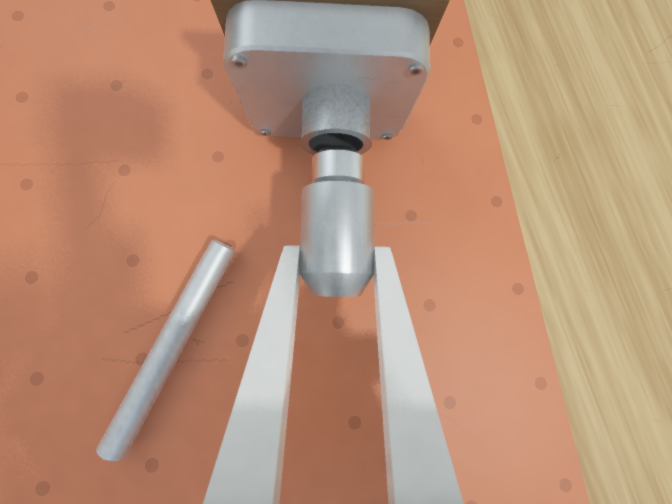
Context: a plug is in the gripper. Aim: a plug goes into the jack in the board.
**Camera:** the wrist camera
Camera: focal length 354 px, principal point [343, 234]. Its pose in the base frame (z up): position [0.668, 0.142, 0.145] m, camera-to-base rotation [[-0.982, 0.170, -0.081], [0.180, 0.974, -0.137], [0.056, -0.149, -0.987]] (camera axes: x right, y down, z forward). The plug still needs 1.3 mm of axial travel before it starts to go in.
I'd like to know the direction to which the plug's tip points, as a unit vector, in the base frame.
[-0.19, -0.98, 0.00]

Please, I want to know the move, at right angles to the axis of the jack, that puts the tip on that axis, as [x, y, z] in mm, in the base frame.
[1.0, -0.2, 3.5]

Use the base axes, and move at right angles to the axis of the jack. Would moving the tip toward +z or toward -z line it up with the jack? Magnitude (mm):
3 mm +z

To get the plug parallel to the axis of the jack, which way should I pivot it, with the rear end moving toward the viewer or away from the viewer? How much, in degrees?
0°

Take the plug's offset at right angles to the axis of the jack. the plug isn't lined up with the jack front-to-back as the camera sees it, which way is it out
back, away from the camera

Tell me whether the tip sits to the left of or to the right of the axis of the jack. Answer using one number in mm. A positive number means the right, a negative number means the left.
1

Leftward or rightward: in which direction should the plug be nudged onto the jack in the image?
Leftward
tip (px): [338, 152]
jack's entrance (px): [335, 144]
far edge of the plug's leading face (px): [338, 158]
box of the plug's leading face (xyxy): [319, 144, 356, 158]
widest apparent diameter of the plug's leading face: 37 px
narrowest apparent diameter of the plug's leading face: 14 px
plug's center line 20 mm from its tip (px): [337, 208]
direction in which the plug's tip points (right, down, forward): [0.01, -0.99, 0.15]
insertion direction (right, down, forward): [0.01, -0.99, 0.15]
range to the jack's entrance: 12.3 cm
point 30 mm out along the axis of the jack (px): [334, 232]
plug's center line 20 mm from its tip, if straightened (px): [337, 208]
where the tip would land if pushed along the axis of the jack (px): [338, 148]
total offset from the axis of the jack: 4 mm
